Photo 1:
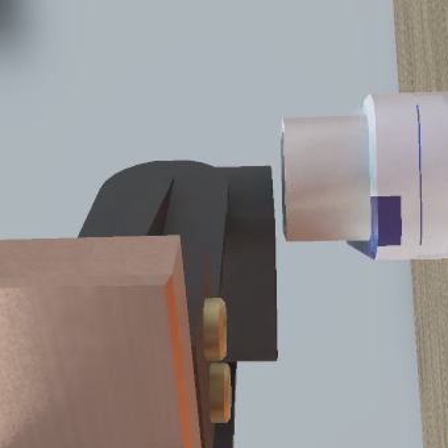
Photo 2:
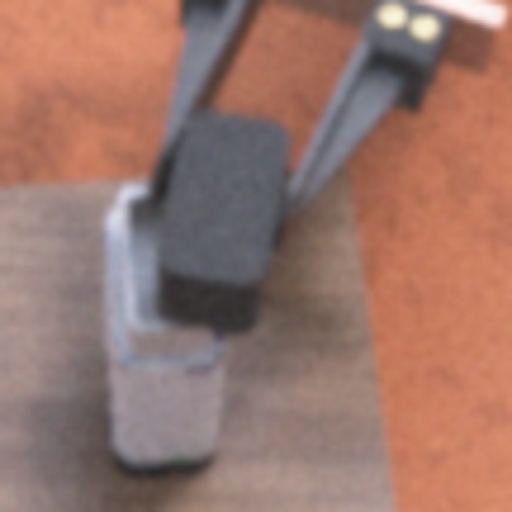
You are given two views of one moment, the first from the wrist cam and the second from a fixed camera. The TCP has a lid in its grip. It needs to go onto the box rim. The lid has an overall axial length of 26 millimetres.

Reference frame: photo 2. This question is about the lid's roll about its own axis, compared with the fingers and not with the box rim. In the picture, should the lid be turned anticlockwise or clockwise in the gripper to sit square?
clockwise
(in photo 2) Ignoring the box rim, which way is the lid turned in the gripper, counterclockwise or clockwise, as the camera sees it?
It's turned counterclockwise in the gripper.
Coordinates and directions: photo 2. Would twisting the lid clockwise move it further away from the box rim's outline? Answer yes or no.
Yes
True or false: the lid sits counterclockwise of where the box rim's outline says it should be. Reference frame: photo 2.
False.
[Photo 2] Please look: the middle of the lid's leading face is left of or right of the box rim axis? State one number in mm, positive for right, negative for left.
13.0
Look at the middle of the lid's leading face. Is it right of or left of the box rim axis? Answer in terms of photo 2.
Right
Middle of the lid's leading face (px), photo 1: (274, 252)
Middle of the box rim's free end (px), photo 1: (283, 182)
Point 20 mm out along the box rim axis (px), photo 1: (176, 185)
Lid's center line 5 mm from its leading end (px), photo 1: (247, 253)
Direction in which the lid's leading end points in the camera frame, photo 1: [1.00, -0.02, -0.08]
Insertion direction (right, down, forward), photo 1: [1.00, -0.03, -0.09]
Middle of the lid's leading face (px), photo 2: (220, 249)
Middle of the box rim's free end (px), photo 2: (166, 256)
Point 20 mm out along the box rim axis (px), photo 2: (168, 214)
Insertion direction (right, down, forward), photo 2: [0.00, 0.50, 0.87]
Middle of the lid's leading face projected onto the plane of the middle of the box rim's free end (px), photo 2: (220, 253)
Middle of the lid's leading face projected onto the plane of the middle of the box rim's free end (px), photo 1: (284, 252)
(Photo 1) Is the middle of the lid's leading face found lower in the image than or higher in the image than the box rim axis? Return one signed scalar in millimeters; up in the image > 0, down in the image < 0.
-13.1
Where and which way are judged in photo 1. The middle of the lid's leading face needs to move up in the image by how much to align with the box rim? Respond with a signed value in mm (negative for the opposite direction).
13.1
